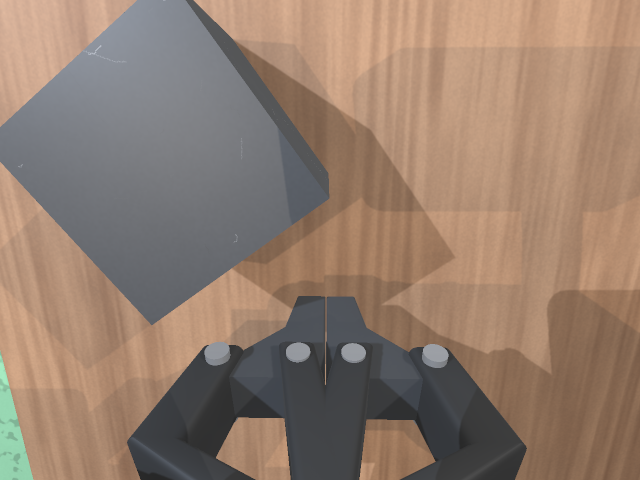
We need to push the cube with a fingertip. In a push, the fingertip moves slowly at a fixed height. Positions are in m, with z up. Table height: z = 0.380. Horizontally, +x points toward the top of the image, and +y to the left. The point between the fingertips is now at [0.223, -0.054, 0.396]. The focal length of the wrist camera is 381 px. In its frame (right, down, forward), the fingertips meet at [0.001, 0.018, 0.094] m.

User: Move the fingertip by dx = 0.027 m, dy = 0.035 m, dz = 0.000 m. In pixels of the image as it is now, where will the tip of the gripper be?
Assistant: [173, 204]

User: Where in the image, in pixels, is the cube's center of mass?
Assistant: [198, 161]

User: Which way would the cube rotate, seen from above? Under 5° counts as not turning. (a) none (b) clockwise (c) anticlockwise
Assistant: b

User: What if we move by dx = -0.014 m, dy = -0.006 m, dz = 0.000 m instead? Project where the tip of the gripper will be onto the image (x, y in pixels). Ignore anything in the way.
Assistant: [351, 363]

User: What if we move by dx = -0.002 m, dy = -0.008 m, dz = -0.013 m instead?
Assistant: [355, 298]

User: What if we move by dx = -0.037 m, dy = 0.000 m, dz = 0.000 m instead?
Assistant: [325, 437]

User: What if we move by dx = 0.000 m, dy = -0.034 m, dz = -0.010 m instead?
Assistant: [452, 298]
